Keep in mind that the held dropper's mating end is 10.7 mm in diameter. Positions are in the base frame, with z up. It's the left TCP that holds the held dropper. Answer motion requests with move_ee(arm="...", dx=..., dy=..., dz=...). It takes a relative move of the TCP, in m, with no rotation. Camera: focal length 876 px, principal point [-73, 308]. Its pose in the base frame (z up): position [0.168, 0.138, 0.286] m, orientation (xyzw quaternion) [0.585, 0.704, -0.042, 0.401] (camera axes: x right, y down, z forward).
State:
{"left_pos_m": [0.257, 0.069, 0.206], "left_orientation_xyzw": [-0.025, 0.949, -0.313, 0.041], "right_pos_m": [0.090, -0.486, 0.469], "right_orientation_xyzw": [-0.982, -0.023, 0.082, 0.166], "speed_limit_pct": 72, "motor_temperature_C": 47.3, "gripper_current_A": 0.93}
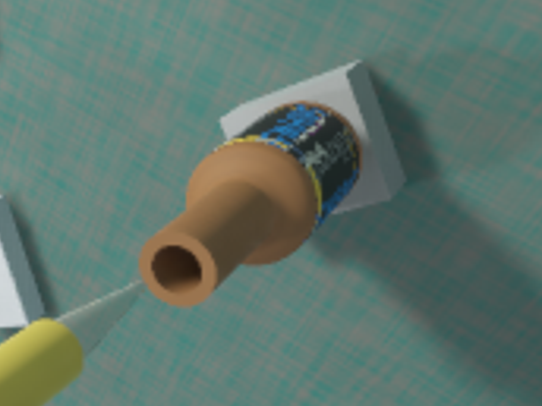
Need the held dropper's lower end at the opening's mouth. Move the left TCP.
move_ee(arm="left", dx=0.004, dy=0.000, dz=-0.018)
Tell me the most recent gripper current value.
0.93 A
